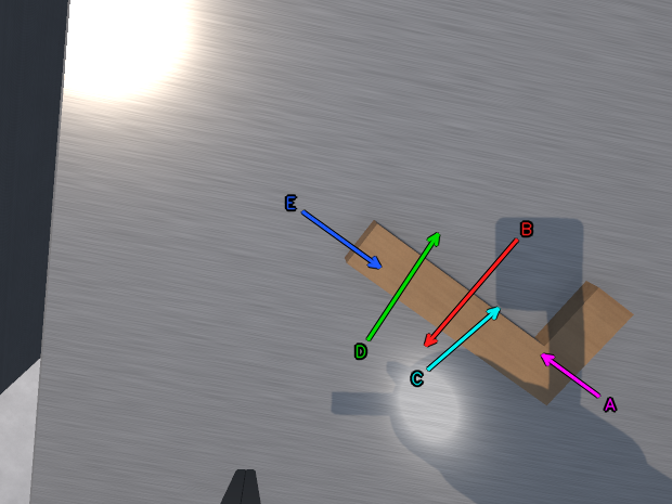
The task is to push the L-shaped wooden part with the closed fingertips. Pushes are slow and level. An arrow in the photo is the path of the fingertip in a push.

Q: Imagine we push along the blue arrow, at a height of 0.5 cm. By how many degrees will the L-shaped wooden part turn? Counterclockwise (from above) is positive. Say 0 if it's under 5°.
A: 0
